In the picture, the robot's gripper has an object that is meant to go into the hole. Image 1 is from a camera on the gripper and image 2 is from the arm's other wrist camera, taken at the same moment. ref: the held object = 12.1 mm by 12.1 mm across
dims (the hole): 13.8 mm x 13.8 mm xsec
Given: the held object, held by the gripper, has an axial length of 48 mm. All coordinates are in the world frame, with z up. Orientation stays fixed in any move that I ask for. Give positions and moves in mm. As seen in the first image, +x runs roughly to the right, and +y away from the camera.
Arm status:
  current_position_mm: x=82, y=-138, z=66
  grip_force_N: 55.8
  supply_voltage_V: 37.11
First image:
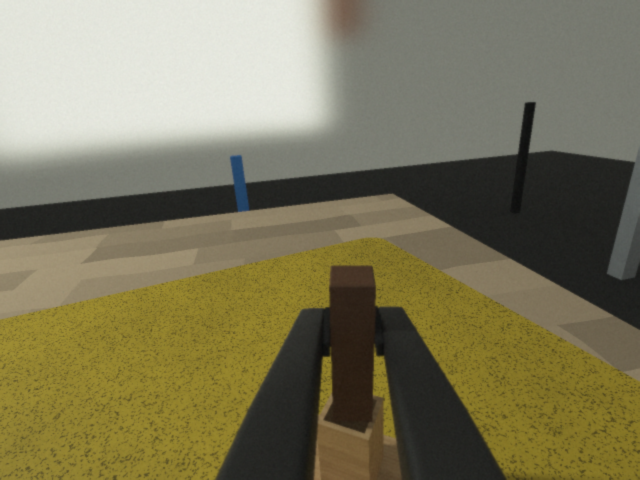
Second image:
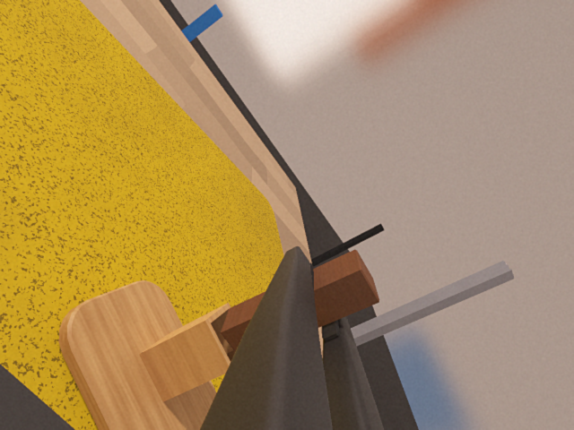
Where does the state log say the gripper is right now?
x=82, y=-138, z=66

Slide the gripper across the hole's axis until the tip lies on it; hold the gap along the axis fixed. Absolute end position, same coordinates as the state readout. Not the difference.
x=82, y=-138, z=66
